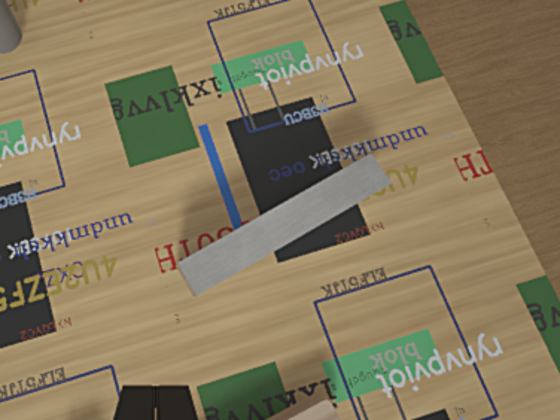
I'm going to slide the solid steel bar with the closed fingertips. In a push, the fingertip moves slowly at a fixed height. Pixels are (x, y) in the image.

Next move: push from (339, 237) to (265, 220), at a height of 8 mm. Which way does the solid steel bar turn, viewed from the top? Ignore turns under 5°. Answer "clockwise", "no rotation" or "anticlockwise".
anticlockwise
